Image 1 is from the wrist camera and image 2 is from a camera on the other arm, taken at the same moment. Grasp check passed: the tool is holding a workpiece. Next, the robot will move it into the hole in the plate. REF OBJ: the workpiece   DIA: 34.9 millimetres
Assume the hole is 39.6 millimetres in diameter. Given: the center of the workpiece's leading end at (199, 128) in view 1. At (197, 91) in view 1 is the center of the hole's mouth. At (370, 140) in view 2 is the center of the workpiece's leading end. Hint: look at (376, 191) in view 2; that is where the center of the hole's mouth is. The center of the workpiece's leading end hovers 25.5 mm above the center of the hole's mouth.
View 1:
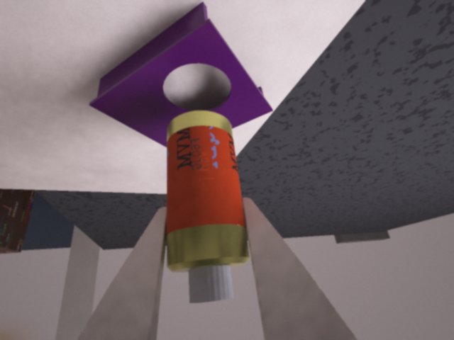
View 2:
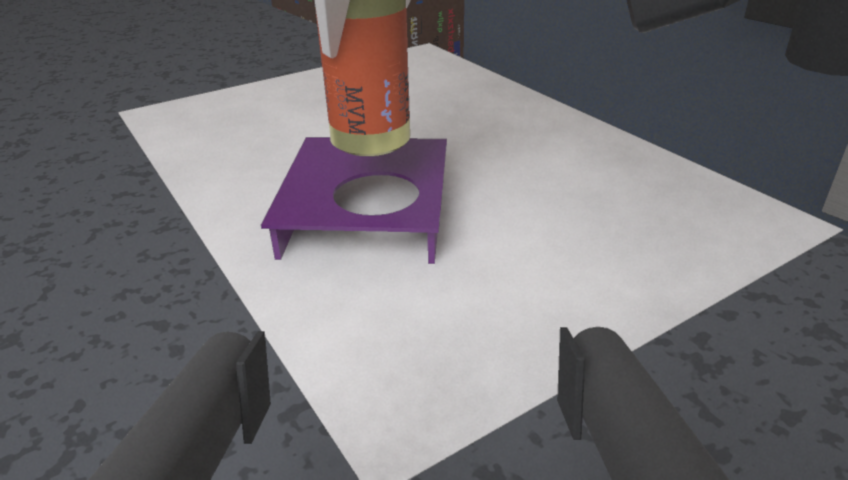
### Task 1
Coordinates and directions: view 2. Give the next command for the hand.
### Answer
It's lined up and straight, so slide it straight in.
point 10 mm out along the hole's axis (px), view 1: (198, 104)
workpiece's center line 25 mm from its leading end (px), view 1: (202, 169)
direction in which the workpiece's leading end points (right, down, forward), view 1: [-0.11, -0.90, 0.43]
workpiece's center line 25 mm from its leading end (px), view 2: (366, 85)
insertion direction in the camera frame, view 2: [0.02, 0.83, 0.56]
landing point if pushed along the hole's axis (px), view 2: (374, 190)
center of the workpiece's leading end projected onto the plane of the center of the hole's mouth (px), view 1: (197, 93)
